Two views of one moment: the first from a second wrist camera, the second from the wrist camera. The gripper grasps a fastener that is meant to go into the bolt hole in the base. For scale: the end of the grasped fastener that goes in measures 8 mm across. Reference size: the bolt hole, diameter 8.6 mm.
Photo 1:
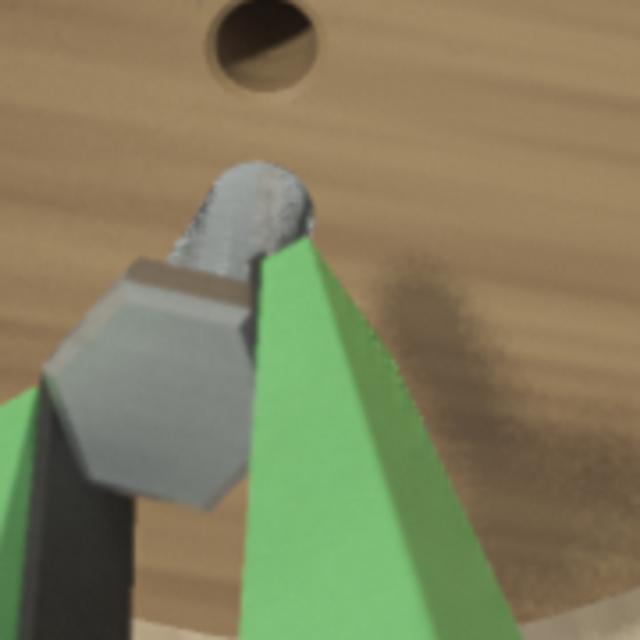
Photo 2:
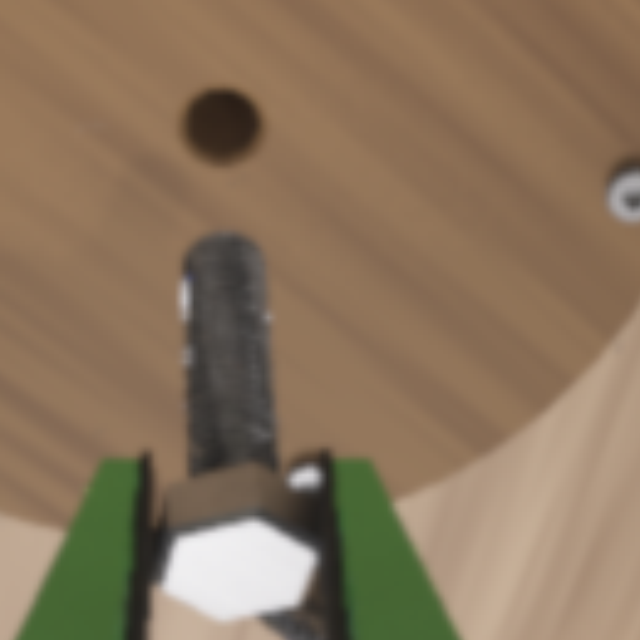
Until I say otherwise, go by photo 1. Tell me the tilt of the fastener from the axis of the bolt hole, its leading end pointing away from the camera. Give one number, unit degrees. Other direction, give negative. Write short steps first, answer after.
Leading end at (260, 213)
30 mm back along its center line: (187, 357)
If it were straight, that would be at (255, 437)
The difference has a component of 72.4 px towards the camera
At about 14.73 px/mm, that's 72.4 / 14.73 = 4.9 mm
Its rear end leans asin(4.9 / 30) = 9° that way, so its leading end points away from the camera
=> 9

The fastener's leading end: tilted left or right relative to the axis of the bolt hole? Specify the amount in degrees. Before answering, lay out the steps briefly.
Leading end at (260, 213)
30 mm back along its center line: (187, 357)
If it were straight, that would be at (255, 437)
The difference has a component of 69.2 px left
At about 17.11 px/mm, that's 69.2 / 17.11 = 4.0 mm
Its rear end leans asin(4.0 / 30) = 8° that way, so its leading end points right
=> 8° right

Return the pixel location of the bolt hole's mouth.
(266, 48)

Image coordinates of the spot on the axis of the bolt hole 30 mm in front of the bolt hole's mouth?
(263, 208)

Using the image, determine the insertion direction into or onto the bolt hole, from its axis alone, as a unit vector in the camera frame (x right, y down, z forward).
[0.06, -0.47, 0.88]

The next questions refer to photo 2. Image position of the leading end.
(223, 260)

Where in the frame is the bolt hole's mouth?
(221, 125)

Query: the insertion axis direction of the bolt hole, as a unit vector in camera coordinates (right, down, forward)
[0.01, -0.57, 0.82]

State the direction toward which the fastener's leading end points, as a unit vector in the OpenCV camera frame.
[-0.02, -0.73, 0.69]

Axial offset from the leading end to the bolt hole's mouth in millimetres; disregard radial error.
31.2 mm

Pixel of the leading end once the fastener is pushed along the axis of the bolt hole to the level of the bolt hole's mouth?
(222, 128)

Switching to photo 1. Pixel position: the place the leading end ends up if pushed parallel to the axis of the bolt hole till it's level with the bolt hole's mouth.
(264, 45)

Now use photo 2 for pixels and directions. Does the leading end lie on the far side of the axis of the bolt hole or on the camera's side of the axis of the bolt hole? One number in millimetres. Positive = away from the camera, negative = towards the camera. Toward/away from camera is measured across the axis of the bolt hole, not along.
0.3

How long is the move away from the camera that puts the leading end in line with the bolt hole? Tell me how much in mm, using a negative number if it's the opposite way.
-0.3
